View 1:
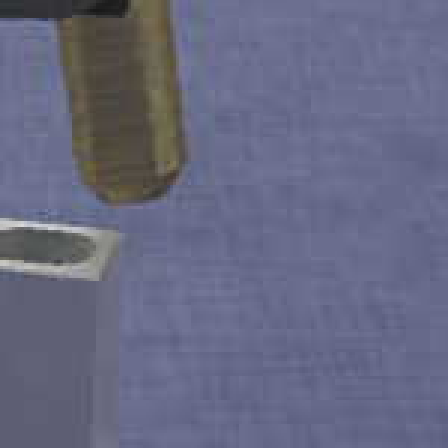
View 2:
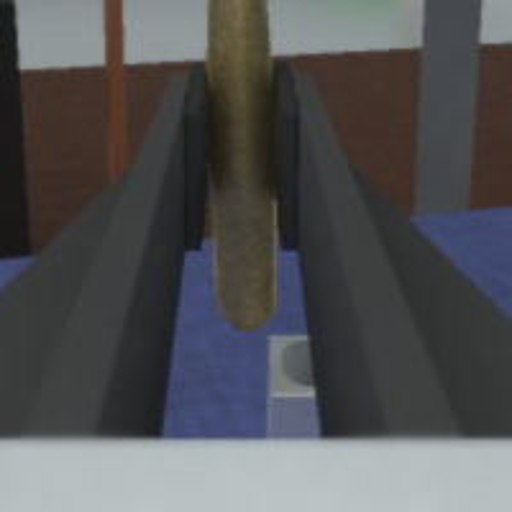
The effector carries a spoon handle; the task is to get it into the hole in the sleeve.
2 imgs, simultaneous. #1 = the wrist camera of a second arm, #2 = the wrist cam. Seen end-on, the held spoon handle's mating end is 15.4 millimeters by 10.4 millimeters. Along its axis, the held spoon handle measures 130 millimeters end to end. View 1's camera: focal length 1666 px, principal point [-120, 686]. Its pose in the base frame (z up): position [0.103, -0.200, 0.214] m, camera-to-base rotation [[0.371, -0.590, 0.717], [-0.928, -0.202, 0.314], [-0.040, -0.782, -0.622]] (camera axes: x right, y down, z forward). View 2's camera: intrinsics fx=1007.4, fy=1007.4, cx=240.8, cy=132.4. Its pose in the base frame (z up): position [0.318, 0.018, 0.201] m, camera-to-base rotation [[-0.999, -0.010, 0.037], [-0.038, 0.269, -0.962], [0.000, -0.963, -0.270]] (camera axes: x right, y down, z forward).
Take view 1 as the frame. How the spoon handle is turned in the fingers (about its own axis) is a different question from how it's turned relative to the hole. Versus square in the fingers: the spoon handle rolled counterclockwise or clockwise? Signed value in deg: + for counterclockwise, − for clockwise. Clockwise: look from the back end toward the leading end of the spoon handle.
7
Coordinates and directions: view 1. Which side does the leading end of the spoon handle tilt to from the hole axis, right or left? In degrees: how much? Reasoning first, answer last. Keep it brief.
Leading end at [135, 196]
20 mm back along its center line: [116, 50]
If it were straight, that would be at [143, 50]
The difference has a component of 27.0 px left
At about 7.6 px/mm, that's 27.0 / 7.6 = 3.6 mm
Its back end leans asin(3.6 / 20) = 10° that way, so its leading end points right
Answer: Right, 10°
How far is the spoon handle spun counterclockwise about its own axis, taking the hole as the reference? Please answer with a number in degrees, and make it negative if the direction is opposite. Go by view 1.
7
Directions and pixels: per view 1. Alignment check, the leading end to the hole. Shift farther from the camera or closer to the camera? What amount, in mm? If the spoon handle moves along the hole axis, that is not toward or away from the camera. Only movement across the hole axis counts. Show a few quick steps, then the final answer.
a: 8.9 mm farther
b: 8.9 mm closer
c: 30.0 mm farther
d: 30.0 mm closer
View 1: leading end at [135, 196], hole at [38, 245]
View 2: leading end at [246, 315], hole at [315, 362]
Let g be the gap along the axis, d the offset away from view 1's camera, and s the offset to the right in view 1
s ≈ 13.0 mm
In view 1 it looks 6.6 mm out along the axis: 0.91 g + 0.4 d - 0.01 s = 6.6
In view 2 it looks -12.5 mm across the axis (right is positive): -0.95 d - 0.31 s = -12.5
Solving: g = 3.5 mm, d = 8.9 mm
Answer: b
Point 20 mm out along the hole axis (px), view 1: [41, 100]
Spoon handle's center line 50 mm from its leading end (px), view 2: [238, 54]
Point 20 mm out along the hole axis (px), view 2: [317, 252]
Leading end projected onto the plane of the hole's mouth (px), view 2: [246, 333]
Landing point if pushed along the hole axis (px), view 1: [134, 220]
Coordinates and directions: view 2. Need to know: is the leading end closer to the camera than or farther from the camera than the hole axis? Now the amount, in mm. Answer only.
Farther, 10.2 mm
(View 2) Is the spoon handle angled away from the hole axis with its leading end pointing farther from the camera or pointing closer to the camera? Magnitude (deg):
Farther, 11°
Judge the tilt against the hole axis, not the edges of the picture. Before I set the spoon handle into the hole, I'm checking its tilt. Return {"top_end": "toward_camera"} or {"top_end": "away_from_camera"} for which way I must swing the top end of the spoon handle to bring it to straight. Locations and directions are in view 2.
{"top_end": "away_from_camera"}
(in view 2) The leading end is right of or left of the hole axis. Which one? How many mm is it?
Left, 12.1 mm
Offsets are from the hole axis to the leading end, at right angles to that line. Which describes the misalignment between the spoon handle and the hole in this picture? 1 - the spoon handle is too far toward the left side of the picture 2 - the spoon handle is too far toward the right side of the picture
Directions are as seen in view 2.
1
